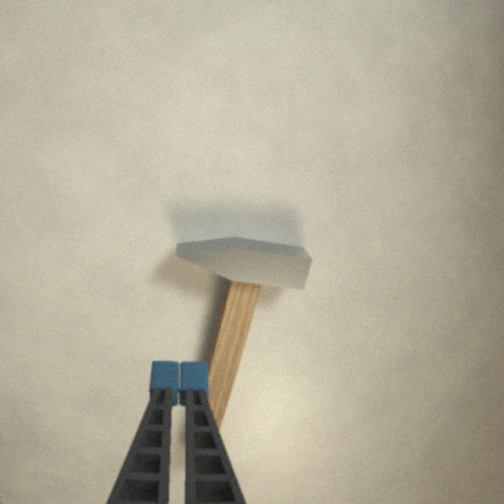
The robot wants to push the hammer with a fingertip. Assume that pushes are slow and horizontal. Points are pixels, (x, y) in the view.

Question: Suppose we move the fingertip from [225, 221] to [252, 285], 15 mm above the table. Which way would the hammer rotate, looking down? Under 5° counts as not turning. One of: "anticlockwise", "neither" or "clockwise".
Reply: neither

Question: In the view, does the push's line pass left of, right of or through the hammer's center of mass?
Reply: Through it

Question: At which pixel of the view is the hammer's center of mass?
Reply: [249, 279]

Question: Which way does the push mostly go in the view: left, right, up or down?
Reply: down
